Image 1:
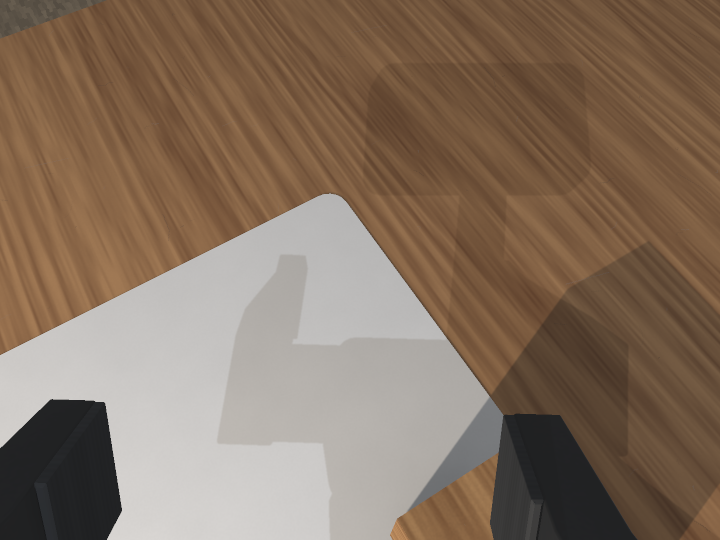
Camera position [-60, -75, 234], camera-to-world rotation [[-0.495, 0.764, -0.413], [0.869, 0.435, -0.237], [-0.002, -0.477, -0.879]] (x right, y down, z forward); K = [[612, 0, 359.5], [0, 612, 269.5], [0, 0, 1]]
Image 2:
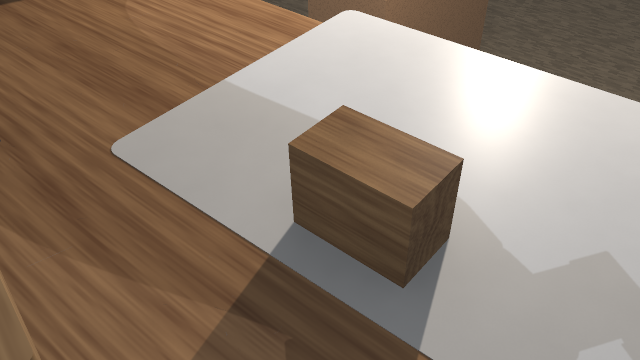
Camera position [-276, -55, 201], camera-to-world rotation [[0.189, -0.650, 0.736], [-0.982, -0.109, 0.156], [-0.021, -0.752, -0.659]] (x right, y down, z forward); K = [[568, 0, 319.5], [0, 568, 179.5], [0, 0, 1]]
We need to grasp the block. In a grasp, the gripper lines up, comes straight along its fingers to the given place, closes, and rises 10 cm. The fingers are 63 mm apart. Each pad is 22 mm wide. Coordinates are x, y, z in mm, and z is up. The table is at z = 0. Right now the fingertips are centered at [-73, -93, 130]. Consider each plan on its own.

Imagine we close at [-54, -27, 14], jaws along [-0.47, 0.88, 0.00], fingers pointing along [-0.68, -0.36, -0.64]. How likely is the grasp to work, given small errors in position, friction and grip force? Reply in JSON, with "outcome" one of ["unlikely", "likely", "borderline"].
{"outcome": "unlikely"}

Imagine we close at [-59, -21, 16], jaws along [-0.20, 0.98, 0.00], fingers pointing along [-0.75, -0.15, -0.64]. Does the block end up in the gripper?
No

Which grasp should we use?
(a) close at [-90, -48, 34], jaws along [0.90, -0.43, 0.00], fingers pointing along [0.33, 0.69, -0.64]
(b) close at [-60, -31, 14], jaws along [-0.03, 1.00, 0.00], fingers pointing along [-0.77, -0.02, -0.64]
(a)
